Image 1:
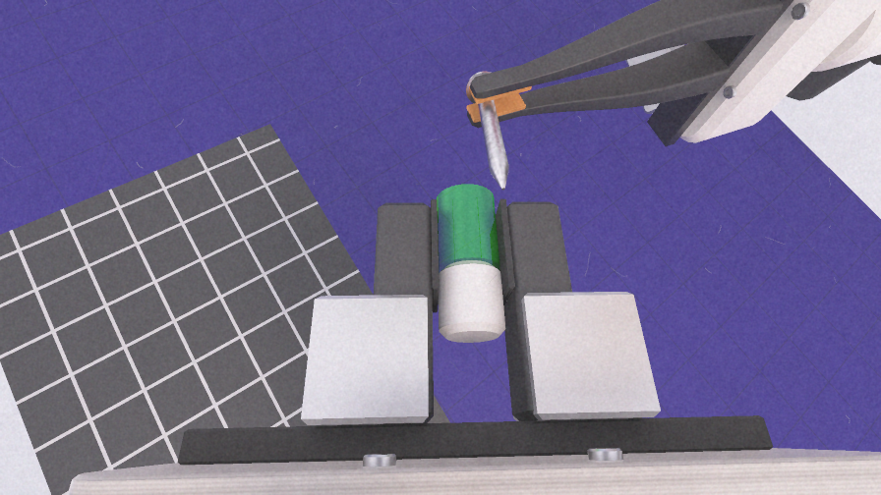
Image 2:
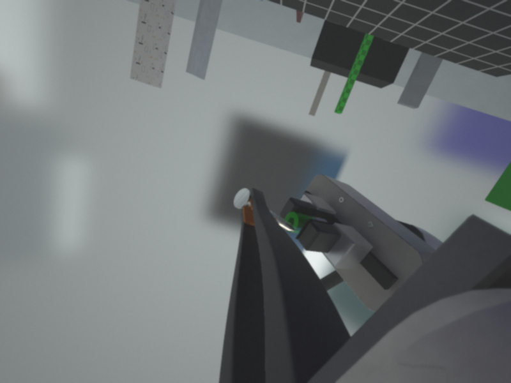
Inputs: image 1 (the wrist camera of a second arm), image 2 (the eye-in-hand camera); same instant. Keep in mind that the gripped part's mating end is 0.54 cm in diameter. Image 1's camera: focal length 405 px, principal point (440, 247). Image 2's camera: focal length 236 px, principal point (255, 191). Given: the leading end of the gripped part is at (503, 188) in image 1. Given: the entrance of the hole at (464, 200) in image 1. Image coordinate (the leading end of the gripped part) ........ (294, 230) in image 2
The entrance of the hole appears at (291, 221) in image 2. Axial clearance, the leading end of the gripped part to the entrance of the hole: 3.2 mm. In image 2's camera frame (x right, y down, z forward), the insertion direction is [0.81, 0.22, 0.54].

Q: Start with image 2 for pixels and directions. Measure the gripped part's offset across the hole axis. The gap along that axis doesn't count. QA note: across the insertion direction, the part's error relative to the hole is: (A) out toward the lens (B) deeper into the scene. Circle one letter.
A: A
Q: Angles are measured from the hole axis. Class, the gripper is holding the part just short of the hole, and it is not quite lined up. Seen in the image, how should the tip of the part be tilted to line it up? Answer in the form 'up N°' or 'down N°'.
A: up 14°
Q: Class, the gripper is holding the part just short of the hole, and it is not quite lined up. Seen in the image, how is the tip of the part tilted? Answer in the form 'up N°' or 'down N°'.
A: down 14°
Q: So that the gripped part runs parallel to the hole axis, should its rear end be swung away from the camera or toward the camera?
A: Away
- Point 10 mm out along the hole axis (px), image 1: (463, 167)
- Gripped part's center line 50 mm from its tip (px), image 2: (245, 200)
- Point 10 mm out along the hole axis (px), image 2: (280, 219)
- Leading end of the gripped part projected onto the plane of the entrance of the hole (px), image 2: (298, 231)
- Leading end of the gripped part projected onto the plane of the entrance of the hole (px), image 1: (504, 199)
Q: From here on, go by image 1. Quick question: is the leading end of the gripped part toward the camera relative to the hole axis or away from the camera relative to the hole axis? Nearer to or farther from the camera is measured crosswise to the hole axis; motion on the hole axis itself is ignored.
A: Away
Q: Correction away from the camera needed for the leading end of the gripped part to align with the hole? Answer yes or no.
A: No
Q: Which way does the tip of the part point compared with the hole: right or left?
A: Right
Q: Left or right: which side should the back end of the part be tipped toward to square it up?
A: Right
